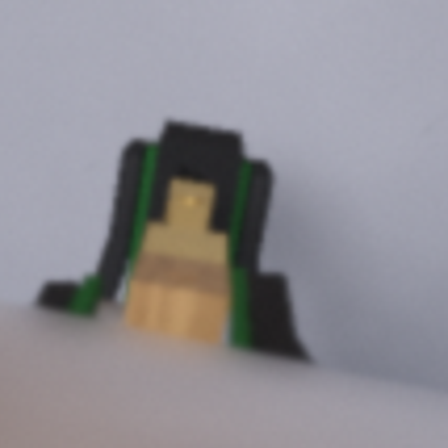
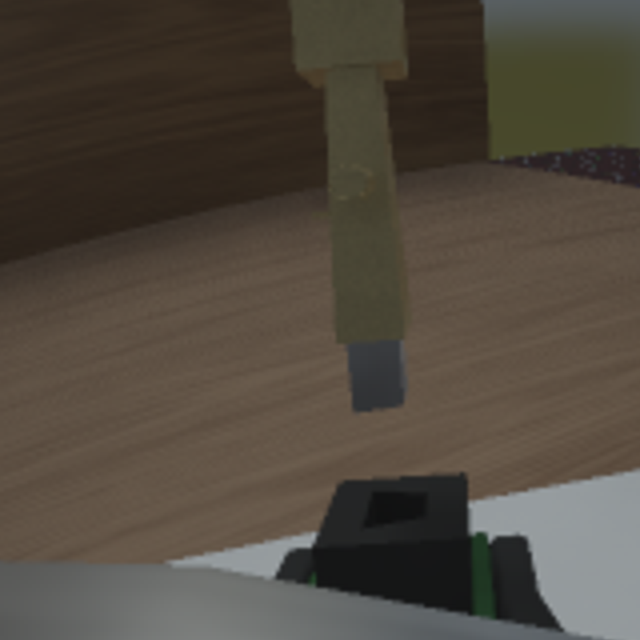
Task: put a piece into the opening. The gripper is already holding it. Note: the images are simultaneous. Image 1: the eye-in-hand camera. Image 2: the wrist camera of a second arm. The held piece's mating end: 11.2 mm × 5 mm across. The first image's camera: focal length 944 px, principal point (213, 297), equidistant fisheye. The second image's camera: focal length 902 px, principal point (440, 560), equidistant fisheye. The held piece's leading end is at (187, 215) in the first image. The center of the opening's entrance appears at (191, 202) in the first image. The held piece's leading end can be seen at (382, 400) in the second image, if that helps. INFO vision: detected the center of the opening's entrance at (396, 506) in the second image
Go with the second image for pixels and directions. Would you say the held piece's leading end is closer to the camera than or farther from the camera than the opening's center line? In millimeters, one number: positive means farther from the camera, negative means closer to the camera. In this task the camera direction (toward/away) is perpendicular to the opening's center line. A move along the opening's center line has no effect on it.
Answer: 0
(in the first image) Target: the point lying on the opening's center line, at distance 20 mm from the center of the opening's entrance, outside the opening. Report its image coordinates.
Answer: (188, 229)
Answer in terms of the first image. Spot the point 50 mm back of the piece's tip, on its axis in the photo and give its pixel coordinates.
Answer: (174, 312)
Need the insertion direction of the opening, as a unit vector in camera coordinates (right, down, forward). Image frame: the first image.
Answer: [0.01, -0.30, 0.95]
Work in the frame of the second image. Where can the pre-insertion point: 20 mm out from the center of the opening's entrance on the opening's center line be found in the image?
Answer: (380, 323)
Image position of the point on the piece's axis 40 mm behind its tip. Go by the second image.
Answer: (351, 21)
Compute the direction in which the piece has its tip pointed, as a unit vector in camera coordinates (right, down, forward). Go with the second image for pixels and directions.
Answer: [0.07, 0.92, 0.38]
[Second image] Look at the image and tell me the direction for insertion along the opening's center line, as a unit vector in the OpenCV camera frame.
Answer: [0.07, 0.93, 0.37]
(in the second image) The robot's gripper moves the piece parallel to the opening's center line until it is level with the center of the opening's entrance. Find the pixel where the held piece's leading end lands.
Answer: (392, 505)
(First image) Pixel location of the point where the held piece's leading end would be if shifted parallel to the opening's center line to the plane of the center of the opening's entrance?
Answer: (189, 200)
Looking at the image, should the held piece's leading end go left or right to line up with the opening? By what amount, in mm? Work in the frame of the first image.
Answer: 0 mm
